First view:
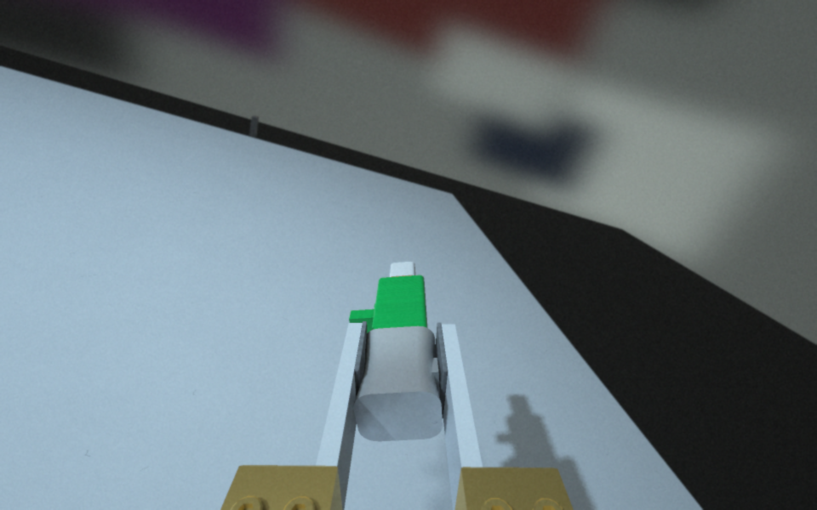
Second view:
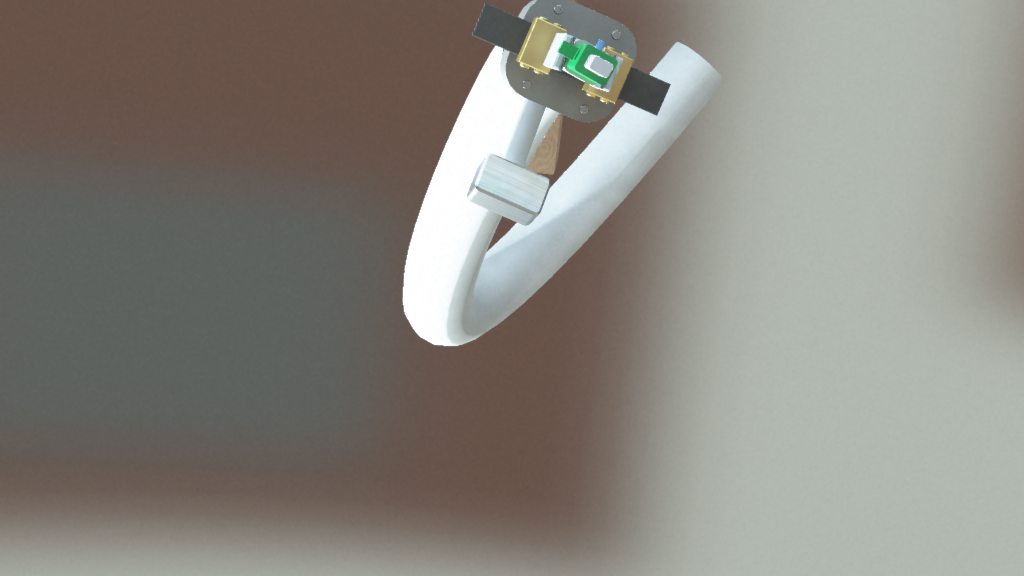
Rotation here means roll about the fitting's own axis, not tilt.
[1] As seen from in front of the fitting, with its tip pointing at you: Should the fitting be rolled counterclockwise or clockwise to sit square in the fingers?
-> counterclockwise
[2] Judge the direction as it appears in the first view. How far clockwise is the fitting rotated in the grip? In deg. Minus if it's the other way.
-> -6
